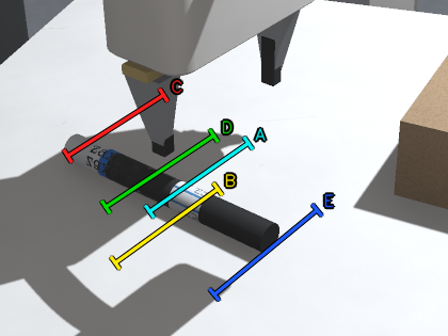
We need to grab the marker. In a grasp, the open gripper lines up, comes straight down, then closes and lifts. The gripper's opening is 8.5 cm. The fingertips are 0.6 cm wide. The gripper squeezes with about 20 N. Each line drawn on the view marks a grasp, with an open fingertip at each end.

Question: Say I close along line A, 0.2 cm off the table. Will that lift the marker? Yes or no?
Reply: Yes
